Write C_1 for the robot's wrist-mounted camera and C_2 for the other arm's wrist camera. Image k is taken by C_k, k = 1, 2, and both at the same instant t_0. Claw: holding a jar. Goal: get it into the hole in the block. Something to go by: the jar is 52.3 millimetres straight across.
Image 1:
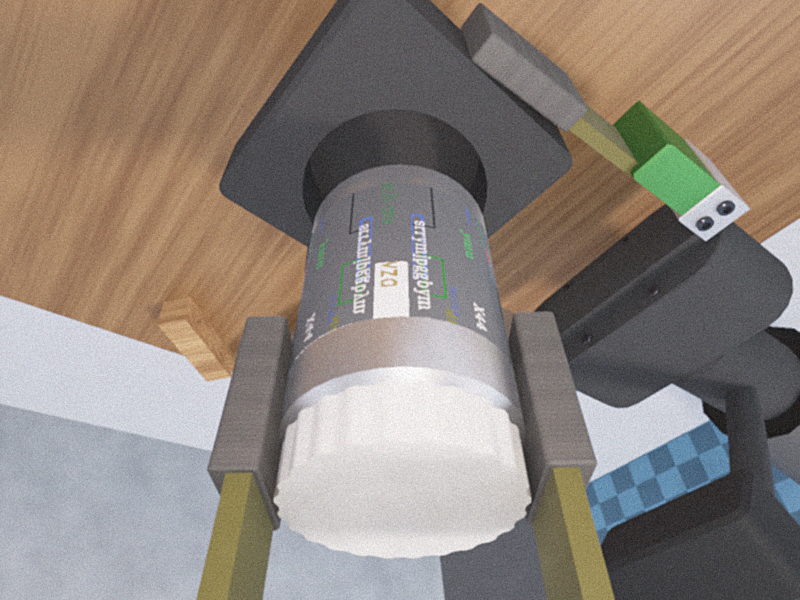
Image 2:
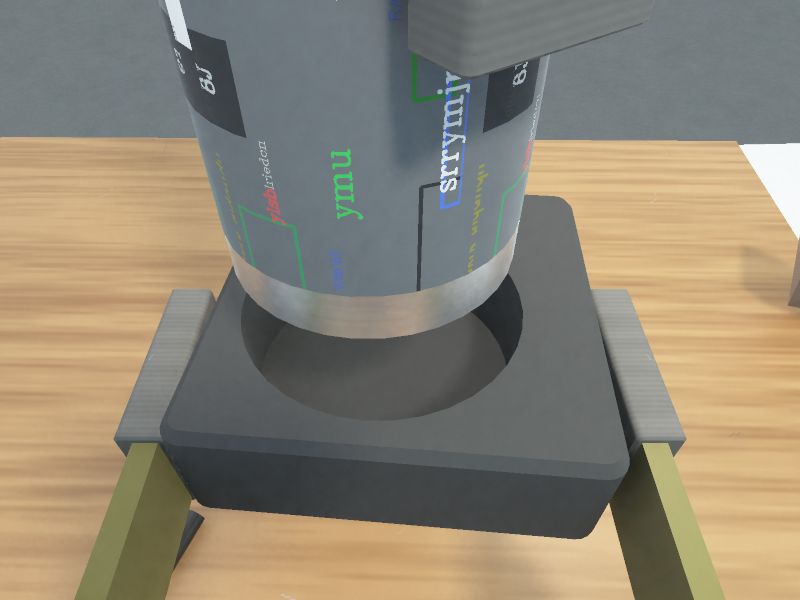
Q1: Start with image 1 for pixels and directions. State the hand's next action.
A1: It's lined up and straight, so slide it straight in.
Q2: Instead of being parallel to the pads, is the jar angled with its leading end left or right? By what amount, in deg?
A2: 0°
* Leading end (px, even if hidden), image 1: (399, 236)
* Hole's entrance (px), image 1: (395, 197)
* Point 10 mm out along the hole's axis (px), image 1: (395, 215)
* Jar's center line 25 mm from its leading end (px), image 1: (399, 292)
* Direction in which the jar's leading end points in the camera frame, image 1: [-0.01, -0.70, 0.72]
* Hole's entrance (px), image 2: (382, 302)
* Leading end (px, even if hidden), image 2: (374, 243)
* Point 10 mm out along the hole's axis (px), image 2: (381, 267)
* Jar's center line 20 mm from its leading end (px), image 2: (369, 148)
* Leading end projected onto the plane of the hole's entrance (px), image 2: (376, 309)
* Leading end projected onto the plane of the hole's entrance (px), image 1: (398, 203)
